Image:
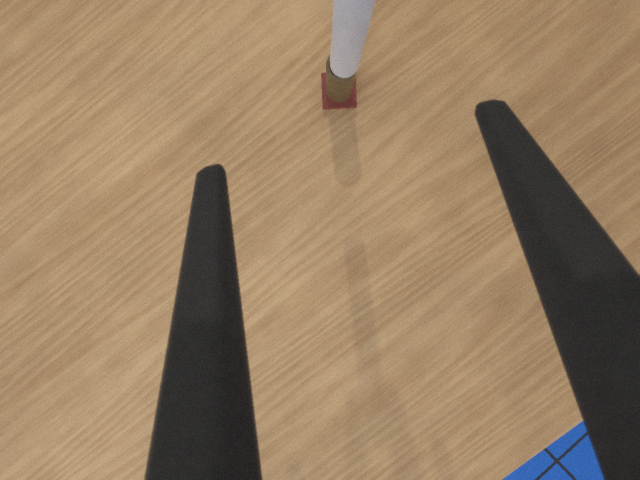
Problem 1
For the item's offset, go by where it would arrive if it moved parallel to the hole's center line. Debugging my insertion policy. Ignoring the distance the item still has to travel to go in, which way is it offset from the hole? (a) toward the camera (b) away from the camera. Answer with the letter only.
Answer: a
